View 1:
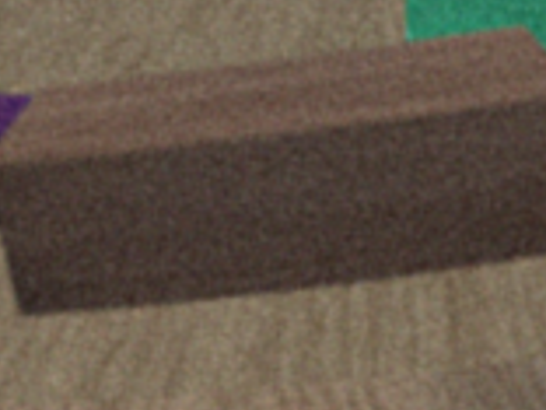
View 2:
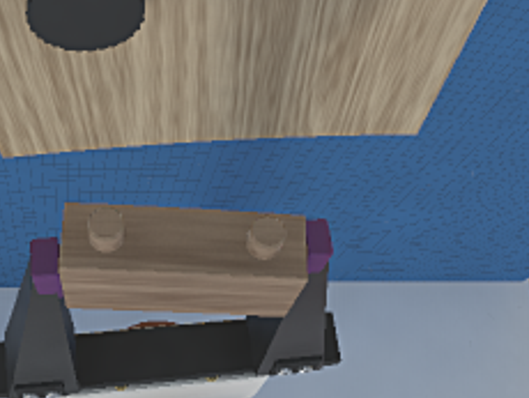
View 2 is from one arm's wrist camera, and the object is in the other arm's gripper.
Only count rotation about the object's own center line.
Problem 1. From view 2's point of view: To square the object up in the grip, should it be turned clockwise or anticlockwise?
anticlockwise
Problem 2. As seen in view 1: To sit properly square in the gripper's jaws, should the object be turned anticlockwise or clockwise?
clockwise
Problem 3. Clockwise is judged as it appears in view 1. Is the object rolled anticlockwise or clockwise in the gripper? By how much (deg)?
anticlockwise, 8 degrees
